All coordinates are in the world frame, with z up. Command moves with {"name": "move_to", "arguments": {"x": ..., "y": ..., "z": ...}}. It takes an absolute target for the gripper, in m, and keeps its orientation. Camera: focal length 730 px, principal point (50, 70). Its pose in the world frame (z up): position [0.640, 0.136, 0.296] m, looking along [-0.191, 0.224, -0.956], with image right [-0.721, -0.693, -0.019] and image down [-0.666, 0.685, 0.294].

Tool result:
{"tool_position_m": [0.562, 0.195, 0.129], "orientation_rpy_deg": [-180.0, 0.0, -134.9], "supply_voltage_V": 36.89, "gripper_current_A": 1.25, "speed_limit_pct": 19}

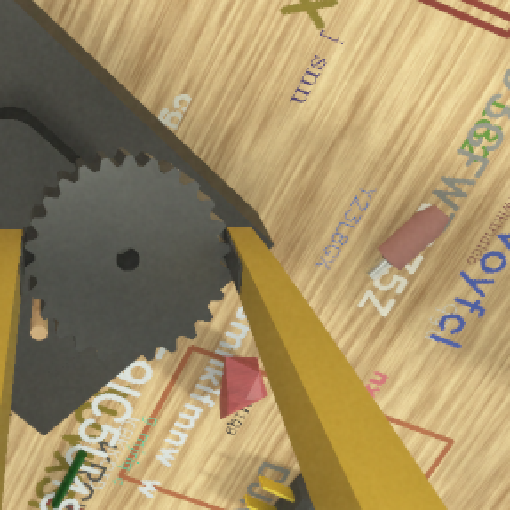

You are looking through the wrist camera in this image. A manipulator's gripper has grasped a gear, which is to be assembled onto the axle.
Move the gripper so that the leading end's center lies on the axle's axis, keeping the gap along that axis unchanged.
{"name": "move_to", "arguments": {"x": 0.552, "y": 0.237, "z": 0.129}}
